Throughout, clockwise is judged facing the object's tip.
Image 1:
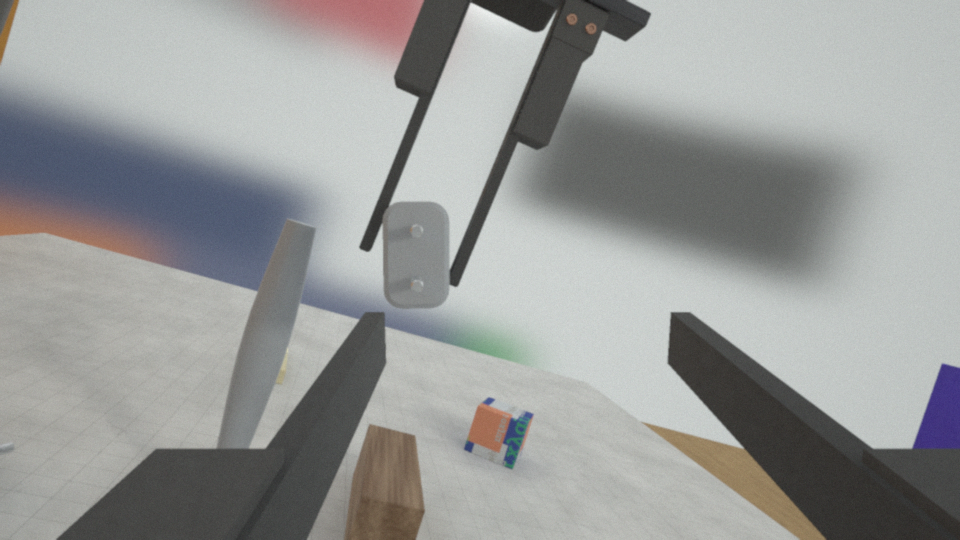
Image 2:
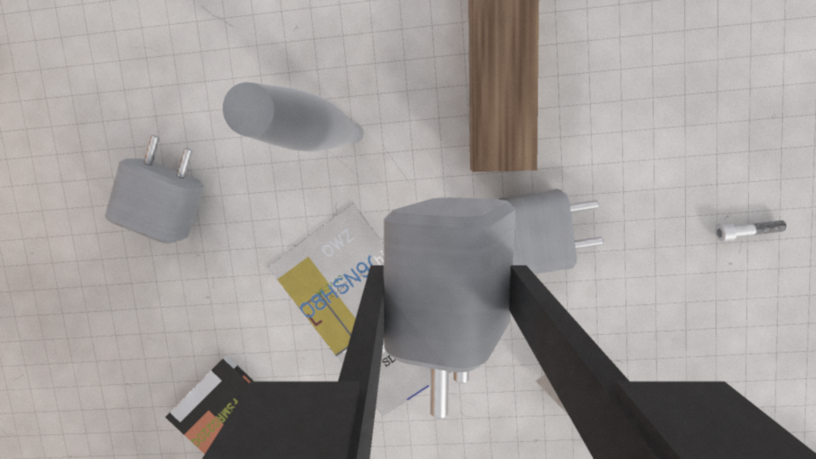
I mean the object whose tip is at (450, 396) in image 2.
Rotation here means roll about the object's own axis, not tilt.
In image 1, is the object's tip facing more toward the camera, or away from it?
Toward
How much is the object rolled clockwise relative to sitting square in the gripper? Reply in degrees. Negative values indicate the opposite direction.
-22
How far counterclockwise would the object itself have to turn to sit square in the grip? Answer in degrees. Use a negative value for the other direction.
-22
